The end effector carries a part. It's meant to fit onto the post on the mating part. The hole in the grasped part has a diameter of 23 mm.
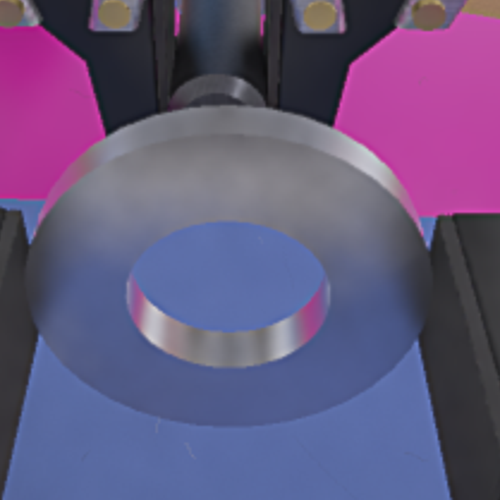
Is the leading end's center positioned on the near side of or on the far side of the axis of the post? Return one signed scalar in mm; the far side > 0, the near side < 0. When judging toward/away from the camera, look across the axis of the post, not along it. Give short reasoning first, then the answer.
Leading end at (228, 264), post at (216, 124)
Gap along the axis ≈ 28.4 mm
Pushed straight on, it lands at (229, 126)
Its miss has a component of 1.2 px to the far side
Scale that way ≈ 5.53 px/mm
Offset = 1.2 / 5.53 = 0.2 mm
Answer: 0.2
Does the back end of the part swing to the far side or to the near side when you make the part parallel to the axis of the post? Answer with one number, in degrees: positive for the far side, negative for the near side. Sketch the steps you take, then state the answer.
Leading end at (228, 264)
10 mm back along its center line: (227, 332)
If it were straight, that would be at (227, 332)
The difference has a component of 0.1 px to the near side
At about 6.44 px/mm, that's 0.1 / 6.44 = 0.0 mm
Its back end leans asin(0.0 / 10) = 0° that way
Answer: 0
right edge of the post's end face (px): (254, 125)
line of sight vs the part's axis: 45°
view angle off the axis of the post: 35°
